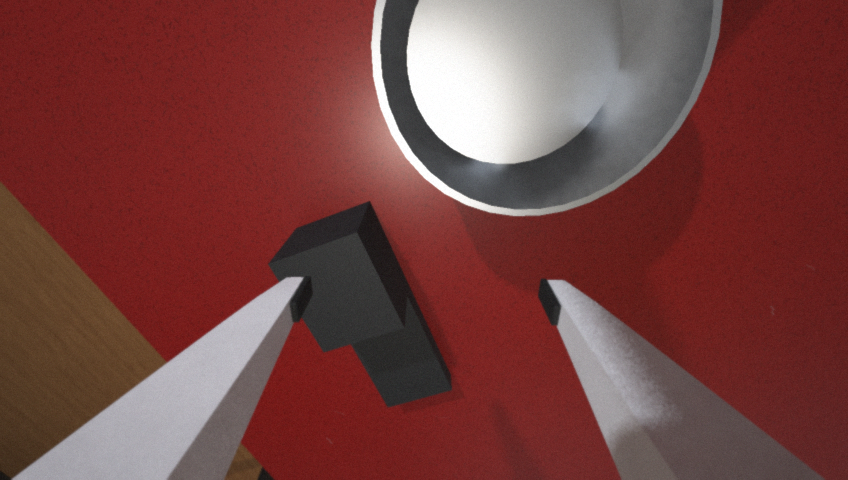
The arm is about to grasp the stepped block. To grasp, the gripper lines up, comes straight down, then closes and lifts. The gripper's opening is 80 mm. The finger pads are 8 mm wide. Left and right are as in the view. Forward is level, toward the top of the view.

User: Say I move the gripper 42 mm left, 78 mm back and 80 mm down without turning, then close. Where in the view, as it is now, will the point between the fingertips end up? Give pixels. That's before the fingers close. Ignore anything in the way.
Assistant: (359, 324)

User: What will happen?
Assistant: It's held firmly, and lifts cleanly.

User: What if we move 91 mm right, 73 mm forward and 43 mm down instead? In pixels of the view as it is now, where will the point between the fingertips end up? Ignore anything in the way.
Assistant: (672, 56)

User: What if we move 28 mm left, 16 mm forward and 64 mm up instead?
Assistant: (270, 393)

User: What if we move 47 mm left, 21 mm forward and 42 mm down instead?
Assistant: (317, 191)

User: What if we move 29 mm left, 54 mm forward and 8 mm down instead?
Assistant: (332, 123)
